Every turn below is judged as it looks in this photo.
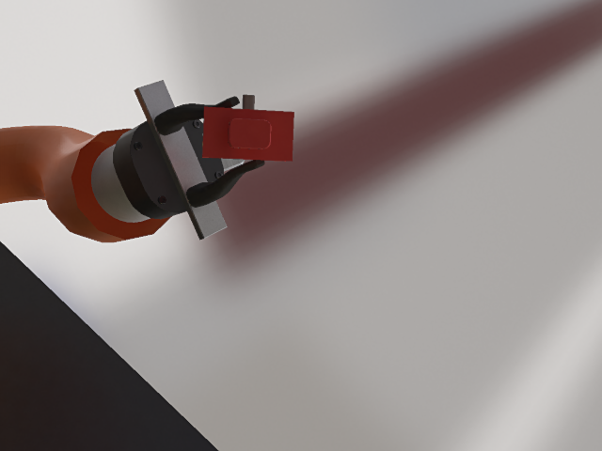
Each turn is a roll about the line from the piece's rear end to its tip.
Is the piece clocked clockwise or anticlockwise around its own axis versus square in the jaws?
clockwise
